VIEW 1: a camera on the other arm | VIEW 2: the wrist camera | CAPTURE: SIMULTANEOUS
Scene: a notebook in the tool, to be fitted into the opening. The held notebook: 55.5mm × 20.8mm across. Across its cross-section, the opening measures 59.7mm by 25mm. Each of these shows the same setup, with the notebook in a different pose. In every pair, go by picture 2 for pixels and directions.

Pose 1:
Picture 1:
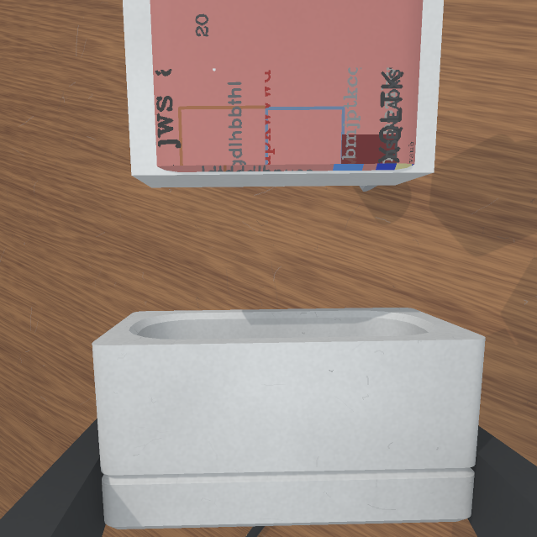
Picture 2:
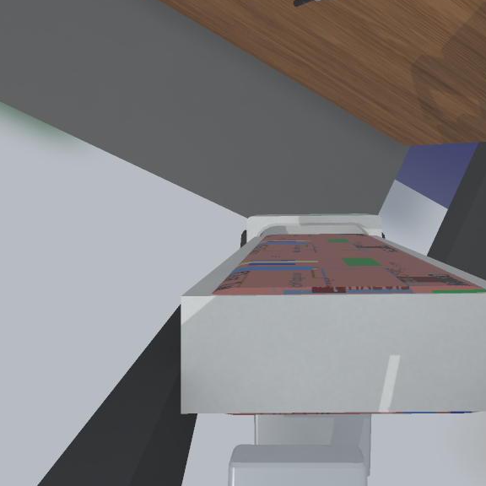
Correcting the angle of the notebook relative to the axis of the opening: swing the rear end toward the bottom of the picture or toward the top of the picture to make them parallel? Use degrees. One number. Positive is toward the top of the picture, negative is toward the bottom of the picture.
0
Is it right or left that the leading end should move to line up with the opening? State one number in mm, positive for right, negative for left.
0.0
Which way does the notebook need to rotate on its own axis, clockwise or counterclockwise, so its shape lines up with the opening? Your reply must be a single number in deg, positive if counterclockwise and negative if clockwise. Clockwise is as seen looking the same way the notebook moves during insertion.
0

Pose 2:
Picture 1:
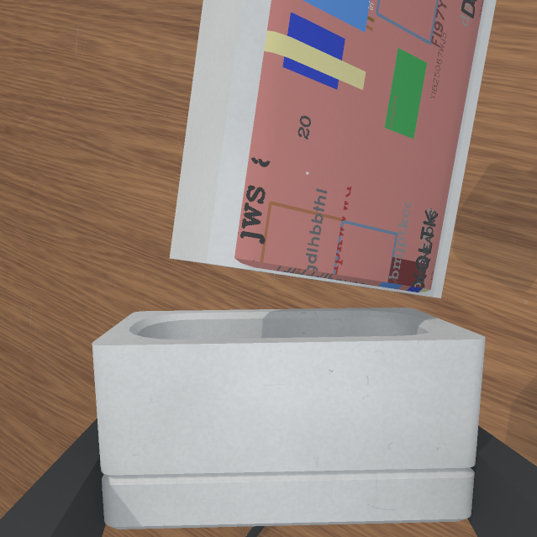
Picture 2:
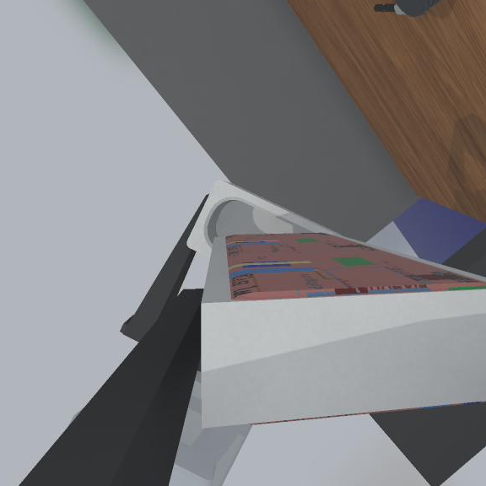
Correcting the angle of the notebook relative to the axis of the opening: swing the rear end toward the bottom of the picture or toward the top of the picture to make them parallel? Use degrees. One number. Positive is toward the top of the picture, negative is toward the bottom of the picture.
0
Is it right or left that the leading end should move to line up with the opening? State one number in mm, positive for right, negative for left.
-5.0
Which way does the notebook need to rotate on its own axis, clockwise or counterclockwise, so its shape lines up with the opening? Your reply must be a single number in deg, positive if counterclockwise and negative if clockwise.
-26
